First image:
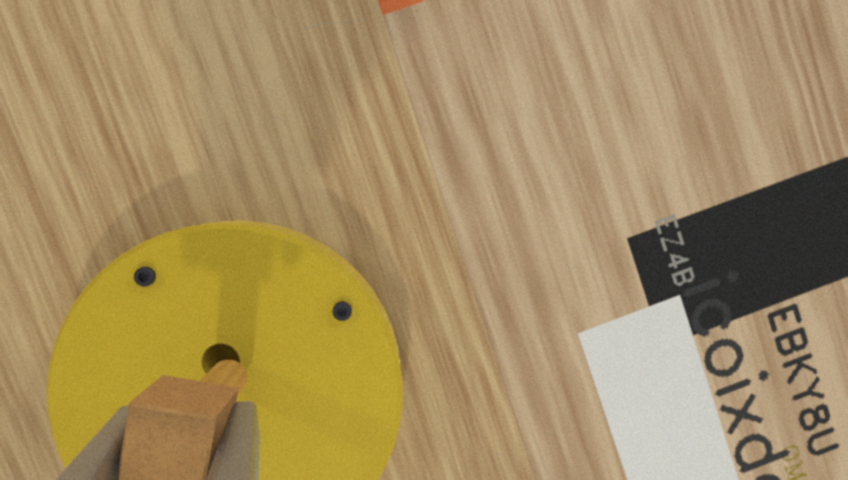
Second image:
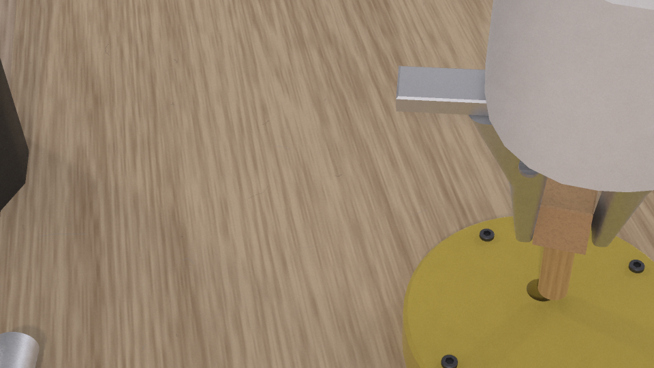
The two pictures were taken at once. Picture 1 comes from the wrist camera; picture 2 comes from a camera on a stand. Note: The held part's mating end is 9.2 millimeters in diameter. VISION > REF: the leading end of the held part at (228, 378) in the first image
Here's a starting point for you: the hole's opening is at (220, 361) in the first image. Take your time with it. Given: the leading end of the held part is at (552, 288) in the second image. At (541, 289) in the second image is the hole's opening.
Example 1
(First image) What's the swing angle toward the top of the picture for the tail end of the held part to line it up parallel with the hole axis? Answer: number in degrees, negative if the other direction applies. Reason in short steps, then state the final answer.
Tip at (228, 378)
30 mm back along its center line: (187, 425)
If it were straight, that would be at (190, 425)
The difference has a component of 0.2 px toward the bottom of the picture
At about 5.0 px/mm, that's 0.2 / 5.0 = 0.0 mm
Its tail end leans asin(0.0 / 30) = 0° that way
Answer: 0
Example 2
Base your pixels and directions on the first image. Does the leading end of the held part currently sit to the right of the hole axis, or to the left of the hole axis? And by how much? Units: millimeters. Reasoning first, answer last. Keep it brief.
Tip at (228, 378), hole at (220, 361)
Gap along the axis ≈ 4.2 mm
Pushed straight in, it lands at (232, 372)
Its miss has a component of 11.8 px right
Scale that way ≈ 4.08 px/mm
Offset = 11.8 / 4.08 = 2.9 mm
Answer: 2.9 mm right
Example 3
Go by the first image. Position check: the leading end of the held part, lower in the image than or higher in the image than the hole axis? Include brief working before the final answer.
Tip at (228, 378), hole at (220, 361)
Gap along the axis ≈ 4.2 mm
Pushed straight in, it lands at (232, 372)
Its miss has a component of 11.3 px toward the bottom of the picture
Scale that way ≈ 3.92 px/mm
Offset = 11.3 / 3.92 = 2.9 mm
Answer: lower
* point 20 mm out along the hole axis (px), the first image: (196, 387)
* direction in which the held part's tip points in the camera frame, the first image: [-0.06, -0.08, 1.00]
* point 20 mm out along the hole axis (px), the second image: (549, 246)
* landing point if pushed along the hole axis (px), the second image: (551, 297)
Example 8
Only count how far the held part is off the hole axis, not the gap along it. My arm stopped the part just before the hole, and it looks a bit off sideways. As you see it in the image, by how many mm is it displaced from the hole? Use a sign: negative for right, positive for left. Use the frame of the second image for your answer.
-3.3 mm
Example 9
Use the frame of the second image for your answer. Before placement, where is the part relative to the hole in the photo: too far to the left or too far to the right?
It's too far to the right.
